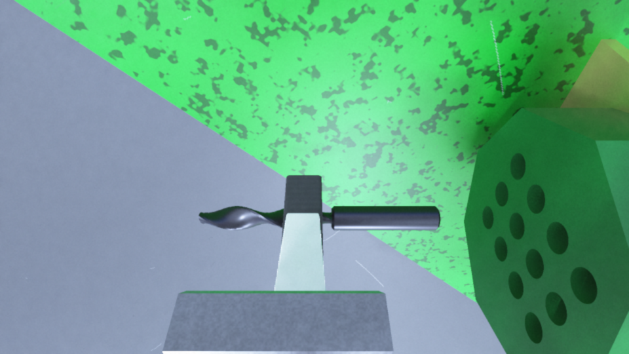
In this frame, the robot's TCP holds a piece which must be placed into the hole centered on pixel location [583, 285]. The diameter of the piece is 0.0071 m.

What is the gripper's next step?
Shift the piece 17.6 mm down in the image and 12.9 mm towards the camera. Then guide it straight in.

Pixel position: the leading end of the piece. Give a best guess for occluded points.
[437, 218]

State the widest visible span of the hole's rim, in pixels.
39 px

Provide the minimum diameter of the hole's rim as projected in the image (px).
25 px

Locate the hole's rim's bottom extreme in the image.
[585, 303]

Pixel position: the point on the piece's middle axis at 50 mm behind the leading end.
[266, 218]

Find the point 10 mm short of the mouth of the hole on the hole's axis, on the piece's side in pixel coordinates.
[542, 285]

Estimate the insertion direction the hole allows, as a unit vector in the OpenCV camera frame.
[1.00, 0.00, 0.00]

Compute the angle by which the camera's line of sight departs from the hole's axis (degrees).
54°

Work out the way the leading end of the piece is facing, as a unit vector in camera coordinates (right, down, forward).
[1.00, 0.00, 0.00]

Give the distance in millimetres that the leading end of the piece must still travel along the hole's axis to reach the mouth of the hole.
30.5 mm

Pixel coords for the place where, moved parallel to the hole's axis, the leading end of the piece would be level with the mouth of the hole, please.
[541, 218]

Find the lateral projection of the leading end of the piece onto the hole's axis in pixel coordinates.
[459, 285]
